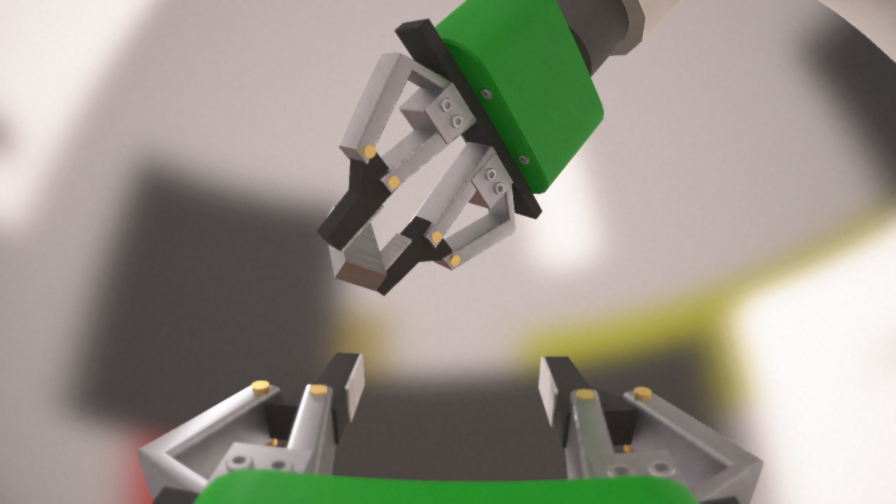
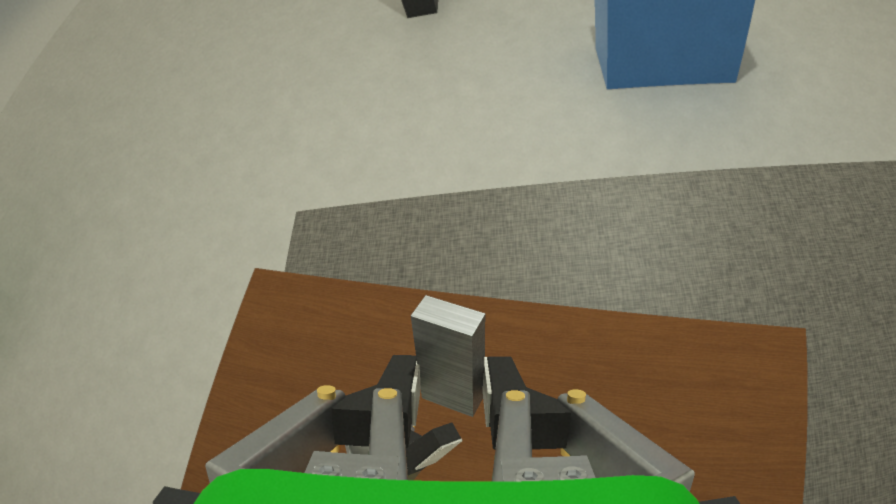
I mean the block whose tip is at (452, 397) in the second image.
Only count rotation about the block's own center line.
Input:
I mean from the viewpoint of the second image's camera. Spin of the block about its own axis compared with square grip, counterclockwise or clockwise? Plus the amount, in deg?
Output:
clockwise, 25 degrees
